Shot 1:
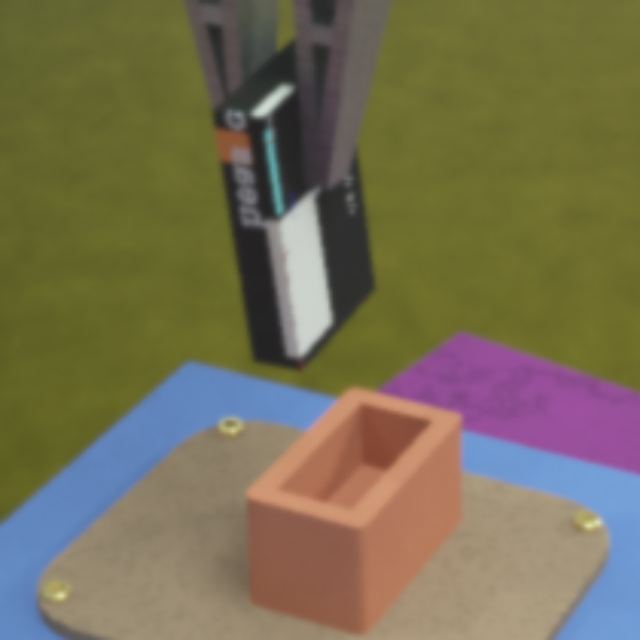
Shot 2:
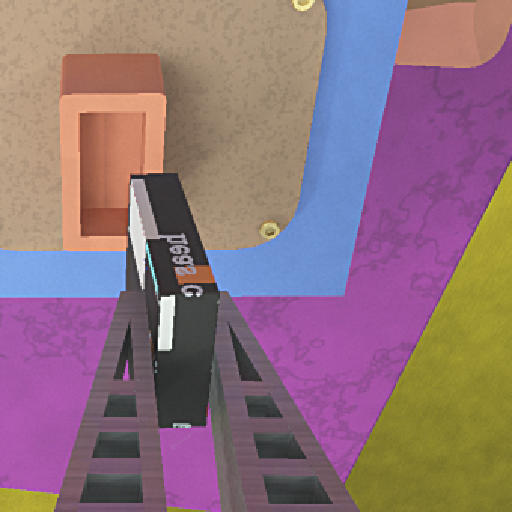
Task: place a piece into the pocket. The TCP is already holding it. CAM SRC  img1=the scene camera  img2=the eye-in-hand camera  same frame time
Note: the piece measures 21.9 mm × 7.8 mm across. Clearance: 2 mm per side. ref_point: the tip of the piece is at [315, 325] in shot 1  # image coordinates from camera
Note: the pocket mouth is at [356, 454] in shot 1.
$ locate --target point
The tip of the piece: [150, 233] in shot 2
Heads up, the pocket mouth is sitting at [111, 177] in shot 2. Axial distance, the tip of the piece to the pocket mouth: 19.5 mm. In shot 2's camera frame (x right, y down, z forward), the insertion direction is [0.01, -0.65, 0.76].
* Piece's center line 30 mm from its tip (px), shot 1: [288, 139]
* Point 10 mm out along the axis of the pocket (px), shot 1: [355, 393]
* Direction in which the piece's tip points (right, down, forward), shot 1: [0.10, 0.88, 0.47]
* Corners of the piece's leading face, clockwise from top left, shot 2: [129, 173], [177, 172], [169, 288], [125, 289]
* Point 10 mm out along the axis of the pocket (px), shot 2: [112, 205]
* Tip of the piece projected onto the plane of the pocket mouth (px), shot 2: [144, 176]
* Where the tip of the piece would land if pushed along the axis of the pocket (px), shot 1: [318, 444]
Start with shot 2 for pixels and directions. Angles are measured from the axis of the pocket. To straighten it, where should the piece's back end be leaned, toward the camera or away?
It should be leaned away from the camera.
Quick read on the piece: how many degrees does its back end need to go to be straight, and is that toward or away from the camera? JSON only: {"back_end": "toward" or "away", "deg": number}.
{"back_end": "away", "deg": 5.7}
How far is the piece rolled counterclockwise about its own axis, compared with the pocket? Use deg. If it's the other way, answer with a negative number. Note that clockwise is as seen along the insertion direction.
-0.8
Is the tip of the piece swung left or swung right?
It's swung left.
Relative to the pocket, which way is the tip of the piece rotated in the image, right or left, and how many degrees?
Left, 3.9 degrees
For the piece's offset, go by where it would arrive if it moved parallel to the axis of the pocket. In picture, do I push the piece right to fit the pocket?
No
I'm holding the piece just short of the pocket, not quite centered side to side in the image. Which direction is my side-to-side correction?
Leftward.
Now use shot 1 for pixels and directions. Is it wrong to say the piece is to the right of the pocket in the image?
Yes
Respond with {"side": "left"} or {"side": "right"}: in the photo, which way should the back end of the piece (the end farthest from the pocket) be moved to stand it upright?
{"side": "right"}
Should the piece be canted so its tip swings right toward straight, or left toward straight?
Left
